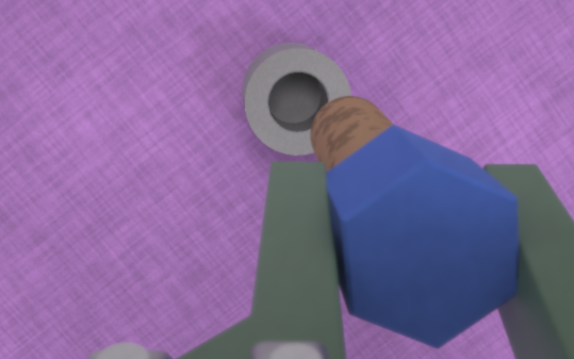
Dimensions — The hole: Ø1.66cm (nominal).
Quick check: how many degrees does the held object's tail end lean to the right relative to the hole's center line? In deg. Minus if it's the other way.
0
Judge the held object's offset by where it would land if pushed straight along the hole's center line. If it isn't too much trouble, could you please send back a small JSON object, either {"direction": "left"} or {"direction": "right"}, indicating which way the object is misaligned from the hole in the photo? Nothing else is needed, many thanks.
{"direction": "right"}
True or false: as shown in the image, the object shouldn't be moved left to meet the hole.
False
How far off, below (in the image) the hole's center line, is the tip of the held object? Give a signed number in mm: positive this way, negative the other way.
-4.5
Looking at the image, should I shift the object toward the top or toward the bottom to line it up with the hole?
Shift it toward the bottom of the image.
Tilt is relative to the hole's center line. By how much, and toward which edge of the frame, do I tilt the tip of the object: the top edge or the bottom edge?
2° toward the bottom edge
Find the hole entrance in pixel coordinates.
(298, 102)
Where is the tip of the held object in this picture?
(347, 132)
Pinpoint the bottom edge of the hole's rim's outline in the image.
(298, 132)
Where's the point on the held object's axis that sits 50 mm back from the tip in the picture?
(398, 207)
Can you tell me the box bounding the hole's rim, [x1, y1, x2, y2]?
[268, 72, 328, 132]
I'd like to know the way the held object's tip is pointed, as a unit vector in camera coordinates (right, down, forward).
[-0.08, -0.28, 0.96]
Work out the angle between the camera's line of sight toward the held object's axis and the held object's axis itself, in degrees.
14 degrees
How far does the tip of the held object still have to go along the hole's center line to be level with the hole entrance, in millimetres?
Unclear when looking along the axis: about 73 to 99 mm. A side view would help.
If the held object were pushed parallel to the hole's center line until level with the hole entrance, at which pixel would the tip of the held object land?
(305, 86)
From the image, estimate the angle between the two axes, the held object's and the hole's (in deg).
3 degrees
